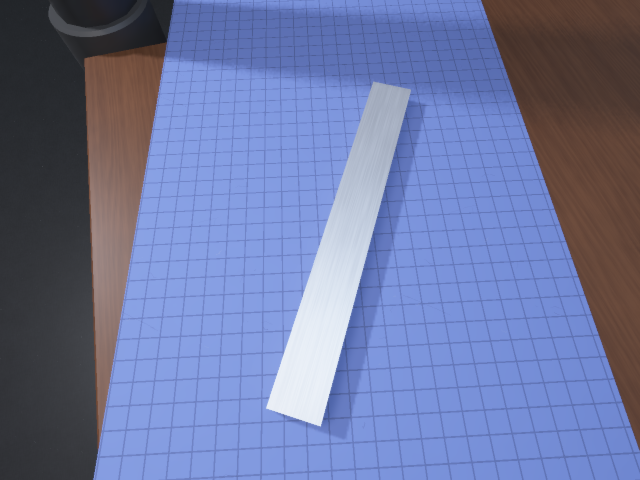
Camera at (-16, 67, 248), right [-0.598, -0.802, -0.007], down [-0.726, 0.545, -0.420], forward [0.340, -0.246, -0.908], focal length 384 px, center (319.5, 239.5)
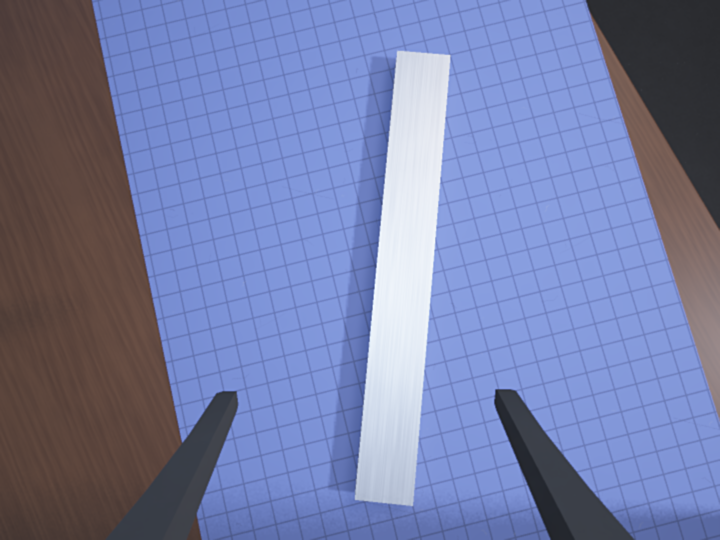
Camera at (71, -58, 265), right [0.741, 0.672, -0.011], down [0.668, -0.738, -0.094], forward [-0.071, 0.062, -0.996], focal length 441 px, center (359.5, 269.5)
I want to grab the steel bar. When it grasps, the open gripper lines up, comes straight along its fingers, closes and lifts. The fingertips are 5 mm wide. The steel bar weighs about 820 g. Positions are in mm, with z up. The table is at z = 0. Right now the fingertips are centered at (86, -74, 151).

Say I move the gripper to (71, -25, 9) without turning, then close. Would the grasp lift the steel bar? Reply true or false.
true

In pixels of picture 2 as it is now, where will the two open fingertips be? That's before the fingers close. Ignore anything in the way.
(347, 269) and (458, 267)

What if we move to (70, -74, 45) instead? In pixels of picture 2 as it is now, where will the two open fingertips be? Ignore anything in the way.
(275, 333) and (407, 332)

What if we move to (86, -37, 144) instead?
(337, 290) and (576, 288)

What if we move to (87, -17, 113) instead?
(382, 254) and (570, 251)

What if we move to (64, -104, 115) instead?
(157, 400) and (351, 398)

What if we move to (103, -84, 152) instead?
(257, 475) and (520, 473)

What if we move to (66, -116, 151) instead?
(65, 471) and (324, 469)

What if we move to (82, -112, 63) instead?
(228, 419) and (373, 417)
